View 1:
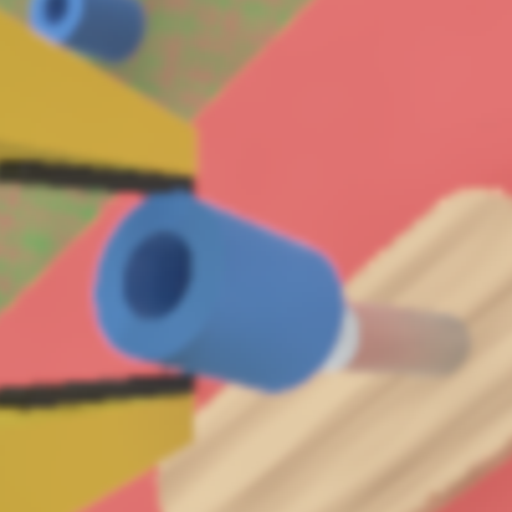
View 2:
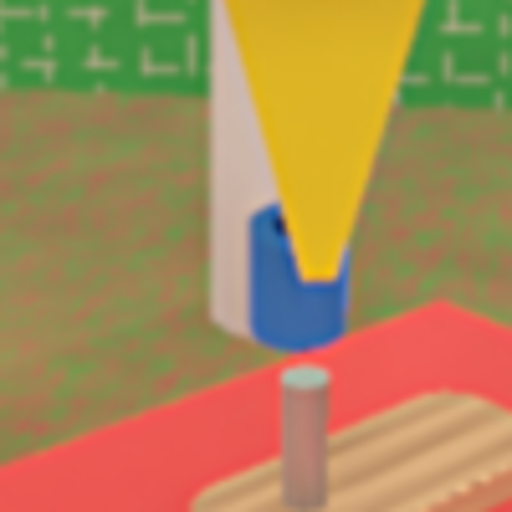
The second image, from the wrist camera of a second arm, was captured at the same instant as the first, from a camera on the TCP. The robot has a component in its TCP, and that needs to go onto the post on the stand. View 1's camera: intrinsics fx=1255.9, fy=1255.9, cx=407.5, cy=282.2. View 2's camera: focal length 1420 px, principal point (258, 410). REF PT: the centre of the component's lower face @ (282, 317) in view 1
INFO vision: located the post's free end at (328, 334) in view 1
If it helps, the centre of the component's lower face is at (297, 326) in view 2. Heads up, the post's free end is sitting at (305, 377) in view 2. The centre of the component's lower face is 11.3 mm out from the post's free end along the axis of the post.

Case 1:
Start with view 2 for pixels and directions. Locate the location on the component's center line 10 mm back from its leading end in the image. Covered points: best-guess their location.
(298, 280)
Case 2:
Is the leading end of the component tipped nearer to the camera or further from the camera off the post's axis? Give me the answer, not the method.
Further
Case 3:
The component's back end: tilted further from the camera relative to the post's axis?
No
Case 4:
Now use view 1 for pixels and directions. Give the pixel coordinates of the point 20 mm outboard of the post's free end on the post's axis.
(222, 325)
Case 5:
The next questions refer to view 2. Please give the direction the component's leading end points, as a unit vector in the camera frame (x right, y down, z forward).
[0.01, 0.81, 0.59]
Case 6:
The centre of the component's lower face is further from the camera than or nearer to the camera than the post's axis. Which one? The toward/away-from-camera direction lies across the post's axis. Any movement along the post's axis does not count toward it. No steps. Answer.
Nearer
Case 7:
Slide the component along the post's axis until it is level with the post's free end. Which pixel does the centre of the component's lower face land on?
(297, 380)
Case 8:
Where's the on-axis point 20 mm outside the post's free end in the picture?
(305, 280)
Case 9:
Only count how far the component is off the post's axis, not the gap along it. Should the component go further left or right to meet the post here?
right
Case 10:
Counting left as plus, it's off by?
1.4 mm
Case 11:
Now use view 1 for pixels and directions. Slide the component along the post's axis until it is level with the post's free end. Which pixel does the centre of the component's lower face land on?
(339, 323)
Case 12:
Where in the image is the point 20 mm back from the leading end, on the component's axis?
(166, 278)
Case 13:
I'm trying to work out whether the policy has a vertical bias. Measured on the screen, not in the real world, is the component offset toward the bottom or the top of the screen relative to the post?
Top
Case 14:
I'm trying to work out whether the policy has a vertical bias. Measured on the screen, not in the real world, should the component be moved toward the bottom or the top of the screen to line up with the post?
Bottom
